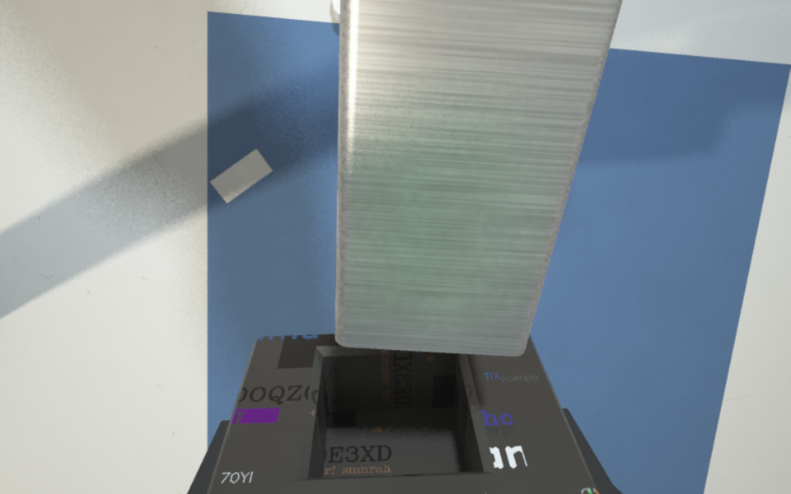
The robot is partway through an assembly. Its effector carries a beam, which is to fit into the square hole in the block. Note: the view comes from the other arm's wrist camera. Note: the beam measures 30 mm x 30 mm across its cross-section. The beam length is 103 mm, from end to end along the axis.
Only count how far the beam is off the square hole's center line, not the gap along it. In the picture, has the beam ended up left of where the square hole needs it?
No
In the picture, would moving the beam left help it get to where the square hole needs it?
Yes
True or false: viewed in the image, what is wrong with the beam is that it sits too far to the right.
True
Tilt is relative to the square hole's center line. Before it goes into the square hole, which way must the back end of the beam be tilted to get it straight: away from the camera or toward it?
The back end must be tilted 2° away from the camera.
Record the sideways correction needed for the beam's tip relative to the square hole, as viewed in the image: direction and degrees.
Right, 5°
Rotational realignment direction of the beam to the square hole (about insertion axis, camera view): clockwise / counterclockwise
counterclockwise
